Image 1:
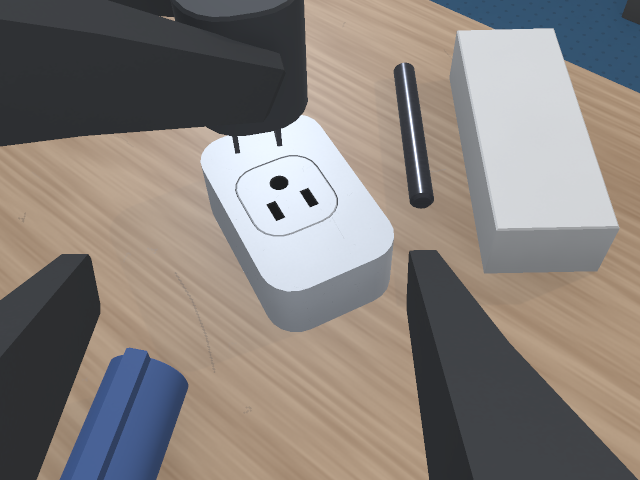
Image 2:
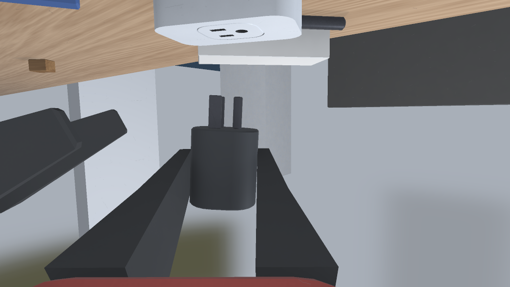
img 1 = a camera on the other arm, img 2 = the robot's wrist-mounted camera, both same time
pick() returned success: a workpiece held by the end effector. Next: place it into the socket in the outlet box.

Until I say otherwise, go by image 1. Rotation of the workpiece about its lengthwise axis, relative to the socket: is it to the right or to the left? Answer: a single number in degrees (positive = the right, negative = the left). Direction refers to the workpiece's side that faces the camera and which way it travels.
-15
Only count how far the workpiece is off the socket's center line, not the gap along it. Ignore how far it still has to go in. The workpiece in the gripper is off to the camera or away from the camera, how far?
To the camera, 2.9 mm.
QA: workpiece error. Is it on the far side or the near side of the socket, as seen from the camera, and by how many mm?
Near side, 2.9 mm
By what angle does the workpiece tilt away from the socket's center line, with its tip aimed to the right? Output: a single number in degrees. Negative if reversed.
0
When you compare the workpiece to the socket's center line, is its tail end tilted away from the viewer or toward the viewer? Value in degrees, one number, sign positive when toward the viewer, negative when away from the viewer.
3
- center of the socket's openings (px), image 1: (286, 194)
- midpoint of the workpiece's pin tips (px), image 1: (254, 130)
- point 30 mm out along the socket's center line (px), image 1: (280, 131)
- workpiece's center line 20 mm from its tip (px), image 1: (248, 82)
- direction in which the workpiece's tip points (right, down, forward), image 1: [0.01, 0.55, 0.84]
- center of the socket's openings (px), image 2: (231, 32)
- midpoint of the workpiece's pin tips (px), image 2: (227, 96)
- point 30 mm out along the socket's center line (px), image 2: (232, 88)
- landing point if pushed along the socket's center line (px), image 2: (225, 28)
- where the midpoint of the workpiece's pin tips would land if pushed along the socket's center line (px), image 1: (264, 202)
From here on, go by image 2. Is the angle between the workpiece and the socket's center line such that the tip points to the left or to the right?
right
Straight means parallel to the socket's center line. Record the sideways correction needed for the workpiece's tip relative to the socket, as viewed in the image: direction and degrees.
Left, 3°
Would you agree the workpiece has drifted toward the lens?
Yes
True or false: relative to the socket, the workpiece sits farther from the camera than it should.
False
